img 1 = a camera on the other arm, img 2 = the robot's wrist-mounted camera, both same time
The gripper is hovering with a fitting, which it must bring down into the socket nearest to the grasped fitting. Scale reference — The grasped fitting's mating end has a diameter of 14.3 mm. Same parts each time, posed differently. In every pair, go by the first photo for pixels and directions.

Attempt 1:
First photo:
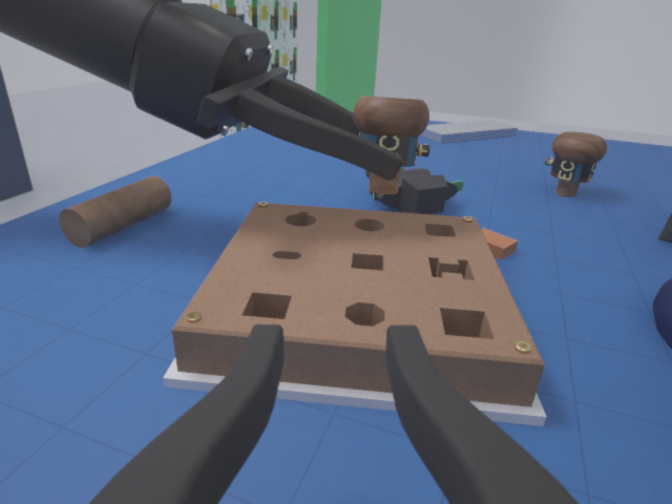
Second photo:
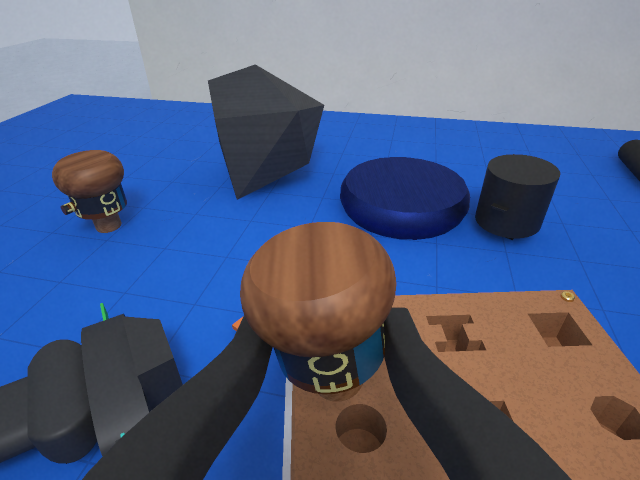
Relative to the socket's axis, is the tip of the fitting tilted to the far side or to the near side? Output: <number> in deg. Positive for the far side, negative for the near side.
-8.7
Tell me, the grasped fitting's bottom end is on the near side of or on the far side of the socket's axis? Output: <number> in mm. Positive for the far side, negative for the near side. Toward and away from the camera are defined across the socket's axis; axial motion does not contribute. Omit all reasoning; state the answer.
+7
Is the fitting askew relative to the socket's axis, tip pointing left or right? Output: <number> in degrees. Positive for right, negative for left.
-0.5
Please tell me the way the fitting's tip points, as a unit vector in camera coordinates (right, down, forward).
[-0.06, 0.95, 0.31]

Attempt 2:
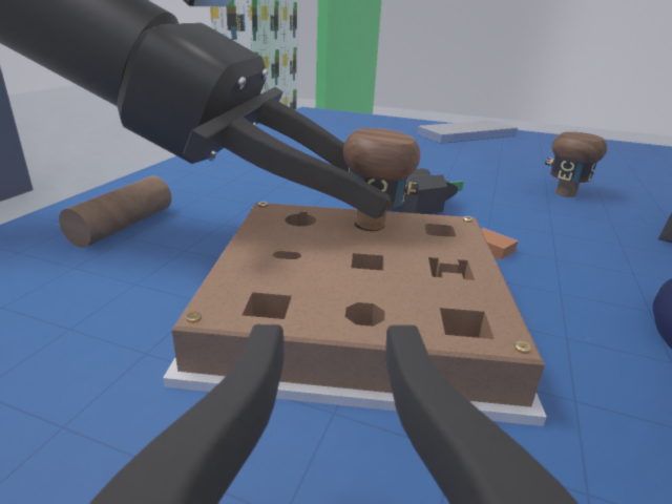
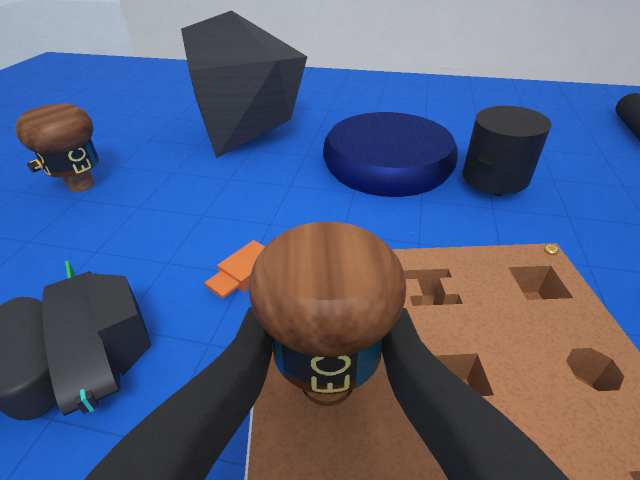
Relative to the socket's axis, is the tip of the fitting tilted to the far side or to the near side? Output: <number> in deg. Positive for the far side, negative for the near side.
+0.3
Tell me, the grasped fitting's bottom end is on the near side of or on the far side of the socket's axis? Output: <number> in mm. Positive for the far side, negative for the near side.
0
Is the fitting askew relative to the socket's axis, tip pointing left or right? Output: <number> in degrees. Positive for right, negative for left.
-4.3
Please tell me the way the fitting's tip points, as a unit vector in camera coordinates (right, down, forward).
[-0.11, 0.88, 0.46]

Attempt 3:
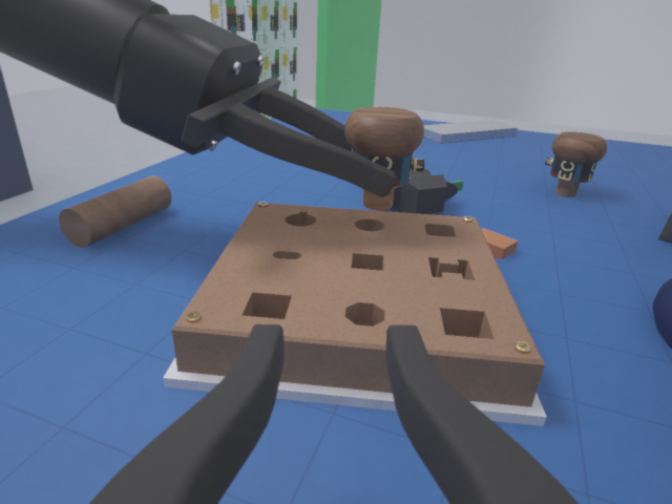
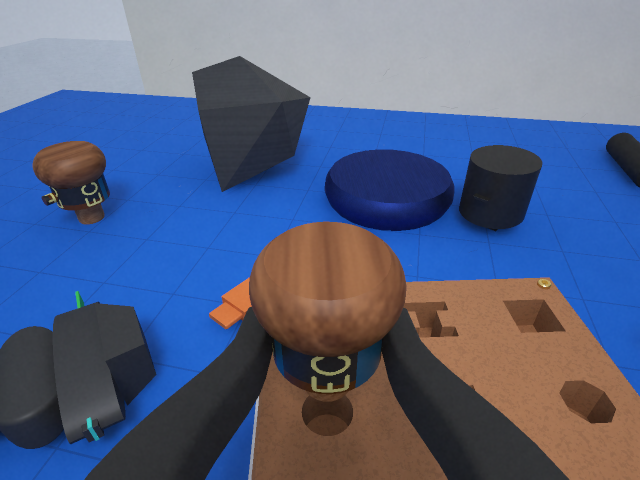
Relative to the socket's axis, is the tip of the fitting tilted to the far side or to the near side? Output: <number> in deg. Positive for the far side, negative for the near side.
0.0
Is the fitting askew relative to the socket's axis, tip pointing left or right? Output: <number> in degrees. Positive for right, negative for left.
0.0
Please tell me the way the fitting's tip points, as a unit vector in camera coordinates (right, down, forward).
[-0.04, 0.89, 0.45]

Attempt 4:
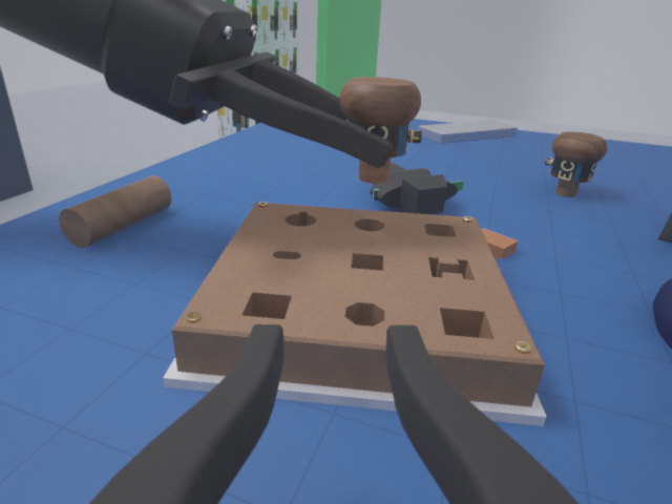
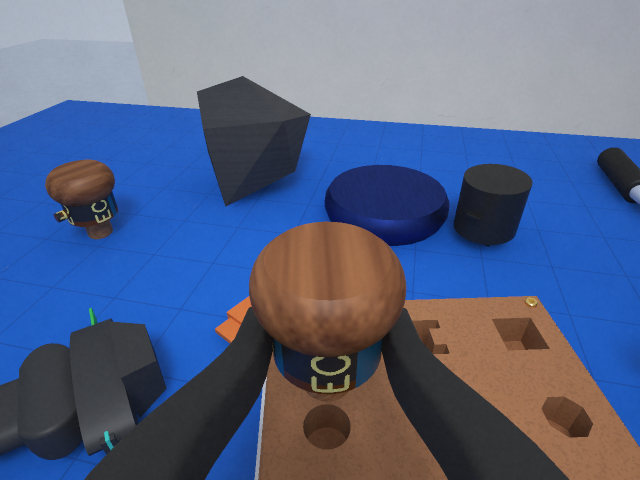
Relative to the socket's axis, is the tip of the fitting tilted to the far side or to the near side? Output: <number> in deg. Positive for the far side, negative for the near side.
0.0
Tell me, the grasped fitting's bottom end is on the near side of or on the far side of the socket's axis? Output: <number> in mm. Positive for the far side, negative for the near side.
0
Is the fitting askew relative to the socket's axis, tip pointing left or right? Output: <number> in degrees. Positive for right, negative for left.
0.0
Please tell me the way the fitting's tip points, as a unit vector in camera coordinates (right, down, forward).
[-0.04, 0.89, 0.45]
